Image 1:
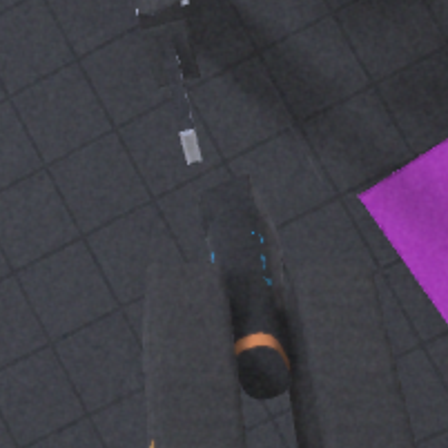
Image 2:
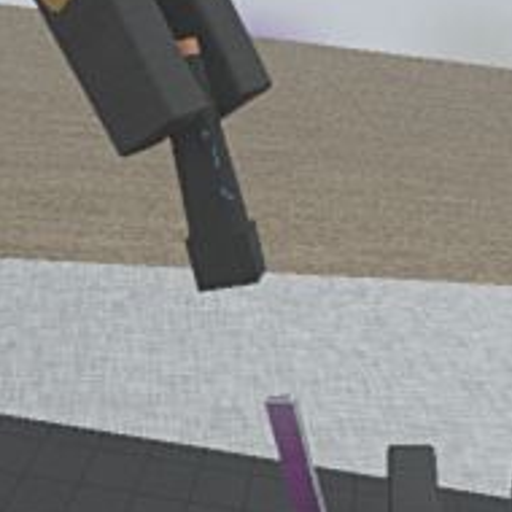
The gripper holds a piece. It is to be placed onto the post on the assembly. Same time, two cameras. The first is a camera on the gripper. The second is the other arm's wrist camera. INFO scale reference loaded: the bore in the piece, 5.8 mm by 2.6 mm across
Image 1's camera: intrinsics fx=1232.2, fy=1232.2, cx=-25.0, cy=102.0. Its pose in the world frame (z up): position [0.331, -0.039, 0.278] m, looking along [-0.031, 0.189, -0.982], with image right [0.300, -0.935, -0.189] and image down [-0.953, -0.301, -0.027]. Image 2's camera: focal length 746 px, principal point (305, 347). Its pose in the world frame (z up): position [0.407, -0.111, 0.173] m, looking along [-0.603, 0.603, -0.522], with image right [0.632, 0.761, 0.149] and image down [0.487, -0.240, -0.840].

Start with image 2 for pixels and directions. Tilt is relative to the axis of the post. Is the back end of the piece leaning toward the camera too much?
No

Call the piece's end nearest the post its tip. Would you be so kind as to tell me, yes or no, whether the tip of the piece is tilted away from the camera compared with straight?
No

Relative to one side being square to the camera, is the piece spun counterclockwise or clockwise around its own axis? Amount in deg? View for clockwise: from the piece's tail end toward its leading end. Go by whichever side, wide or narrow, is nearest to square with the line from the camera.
Clockwise, 18 degrees

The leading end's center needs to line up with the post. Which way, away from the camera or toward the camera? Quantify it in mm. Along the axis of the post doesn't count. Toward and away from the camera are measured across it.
Away, 3 mm

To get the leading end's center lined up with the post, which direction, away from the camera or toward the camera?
Away

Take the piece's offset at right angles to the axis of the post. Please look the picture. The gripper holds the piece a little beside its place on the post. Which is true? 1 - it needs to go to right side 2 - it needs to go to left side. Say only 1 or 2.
1

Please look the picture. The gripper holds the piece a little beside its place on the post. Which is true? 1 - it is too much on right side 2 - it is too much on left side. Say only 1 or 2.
2

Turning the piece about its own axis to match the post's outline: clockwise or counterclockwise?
Clockwise

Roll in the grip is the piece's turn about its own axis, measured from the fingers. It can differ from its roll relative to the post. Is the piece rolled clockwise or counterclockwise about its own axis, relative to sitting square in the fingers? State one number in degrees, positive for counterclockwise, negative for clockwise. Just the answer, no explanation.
26
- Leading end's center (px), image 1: (238, 215)
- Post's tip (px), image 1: (190, 148)
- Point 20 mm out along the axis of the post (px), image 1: (203, 205)
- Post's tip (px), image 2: (279, 397)
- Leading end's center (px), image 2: (233, 281)
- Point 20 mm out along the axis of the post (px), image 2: (251, 293)
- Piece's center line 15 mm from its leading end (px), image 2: (210, 189)
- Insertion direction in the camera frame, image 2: [0.22, 0.89, 0.41]
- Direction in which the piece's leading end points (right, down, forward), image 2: [0.20, 0.91, 0.37]
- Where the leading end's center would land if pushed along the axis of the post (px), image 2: (268, 409)
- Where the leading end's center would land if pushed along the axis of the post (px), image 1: (219, 144)

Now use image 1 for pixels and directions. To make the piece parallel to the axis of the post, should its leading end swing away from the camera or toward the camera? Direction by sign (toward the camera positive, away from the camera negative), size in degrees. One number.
0
